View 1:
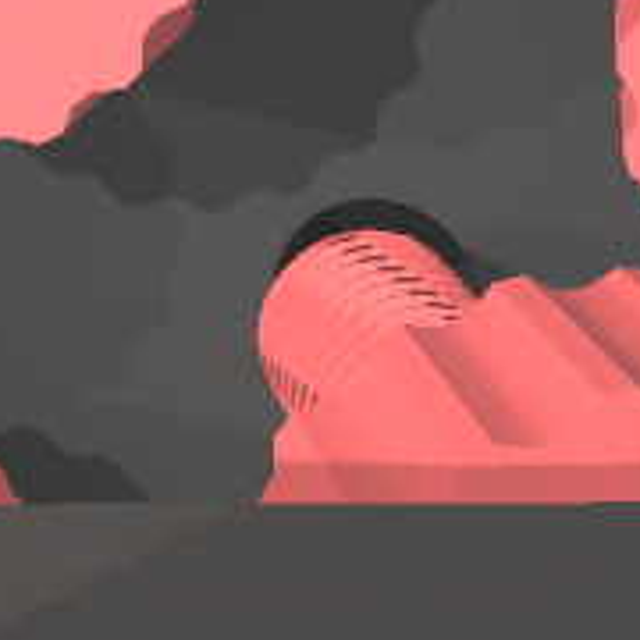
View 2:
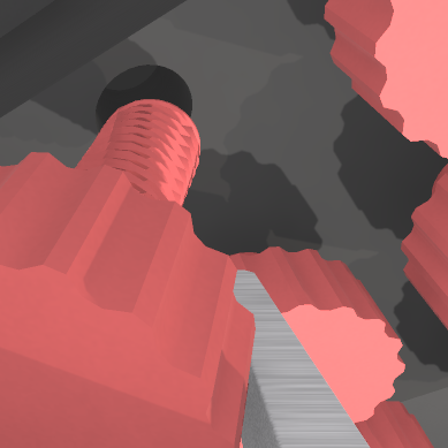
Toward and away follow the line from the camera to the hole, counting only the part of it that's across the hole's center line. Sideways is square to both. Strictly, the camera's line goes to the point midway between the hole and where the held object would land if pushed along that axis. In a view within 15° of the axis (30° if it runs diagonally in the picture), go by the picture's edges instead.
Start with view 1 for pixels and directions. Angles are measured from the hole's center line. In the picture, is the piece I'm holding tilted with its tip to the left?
Yes
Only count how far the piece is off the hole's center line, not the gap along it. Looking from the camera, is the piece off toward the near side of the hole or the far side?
Near side
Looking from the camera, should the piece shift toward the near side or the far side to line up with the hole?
Far side
